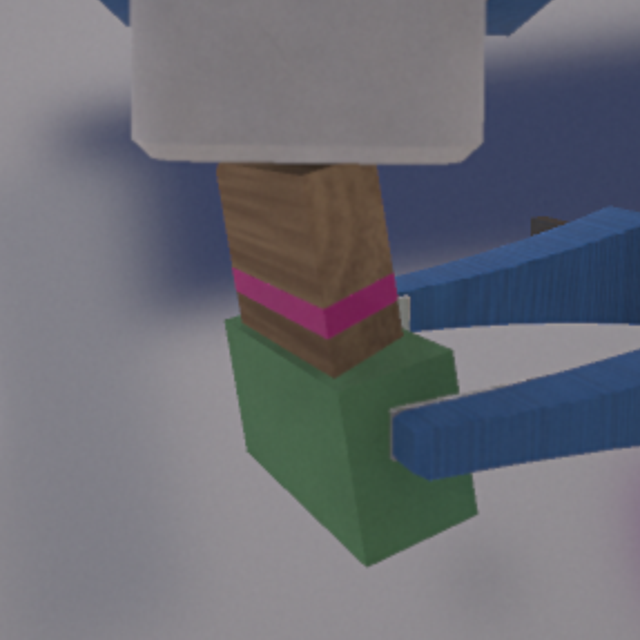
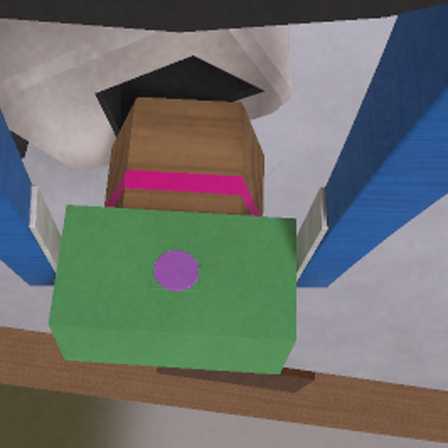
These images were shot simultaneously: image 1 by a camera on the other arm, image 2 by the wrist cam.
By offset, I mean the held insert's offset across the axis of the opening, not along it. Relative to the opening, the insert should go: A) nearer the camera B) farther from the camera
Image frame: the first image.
A

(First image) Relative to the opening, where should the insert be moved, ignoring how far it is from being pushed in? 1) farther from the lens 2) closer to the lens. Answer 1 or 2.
2

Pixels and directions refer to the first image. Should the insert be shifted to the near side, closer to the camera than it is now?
Yes

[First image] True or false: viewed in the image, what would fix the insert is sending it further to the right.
True

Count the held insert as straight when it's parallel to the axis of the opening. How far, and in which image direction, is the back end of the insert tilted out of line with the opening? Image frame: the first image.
9° to the right
